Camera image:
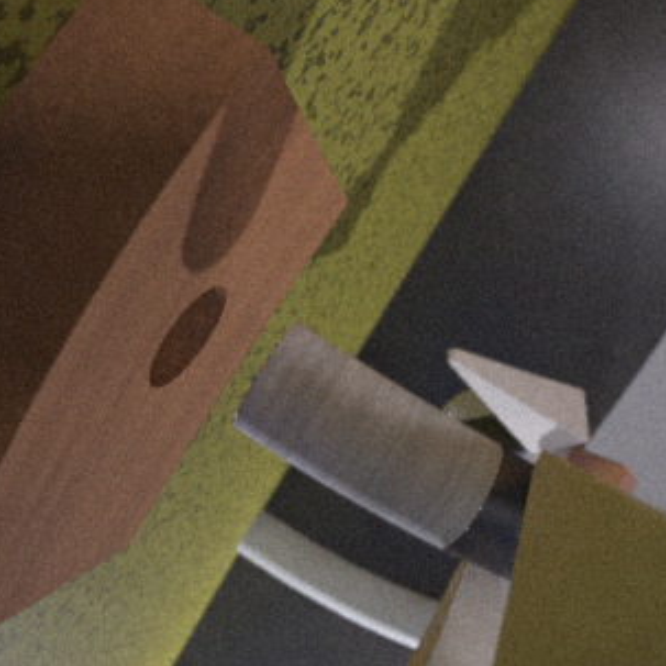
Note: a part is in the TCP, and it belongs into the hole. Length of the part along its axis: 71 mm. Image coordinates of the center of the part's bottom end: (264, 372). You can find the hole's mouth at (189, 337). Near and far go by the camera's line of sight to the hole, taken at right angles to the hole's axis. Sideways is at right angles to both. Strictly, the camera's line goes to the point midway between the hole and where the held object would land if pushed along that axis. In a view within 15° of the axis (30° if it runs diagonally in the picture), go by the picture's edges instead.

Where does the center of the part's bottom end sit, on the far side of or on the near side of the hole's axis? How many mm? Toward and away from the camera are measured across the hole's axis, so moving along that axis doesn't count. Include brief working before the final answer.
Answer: Leading end at (264, 372), hole at (189, 337)
Gap along the axis ≈ 15.0 mm
Pushed straight in, it lands at (195, 321)
Its miss has a component of 4.7 px to the near side
Scale that way ≈ 1.73 px/mm
Offset = 4.7 / 1.73 = 2.7 mm
So: near side, 2.7 mm
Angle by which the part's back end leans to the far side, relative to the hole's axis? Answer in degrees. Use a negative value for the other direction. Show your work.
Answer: Leading end at (264, 372)
50 mm back along its center line: (516, 520)
If it were straight, that would be at (518, 532)
The difference has a component of 6.7 px to the far side
At about 1.43 px/mm, that's 6.7 / 1.43 = 4.7 mm
Its back end leans asin(4.7 / 50) = 5° that way, so its leading end points to the near side
So: 5
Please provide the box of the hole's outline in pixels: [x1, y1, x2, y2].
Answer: [148, 285, 227, 388]
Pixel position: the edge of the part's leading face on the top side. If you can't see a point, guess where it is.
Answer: (297, 321)
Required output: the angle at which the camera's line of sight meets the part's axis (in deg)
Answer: 85°
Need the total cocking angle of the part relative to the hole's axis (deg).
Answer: 6°
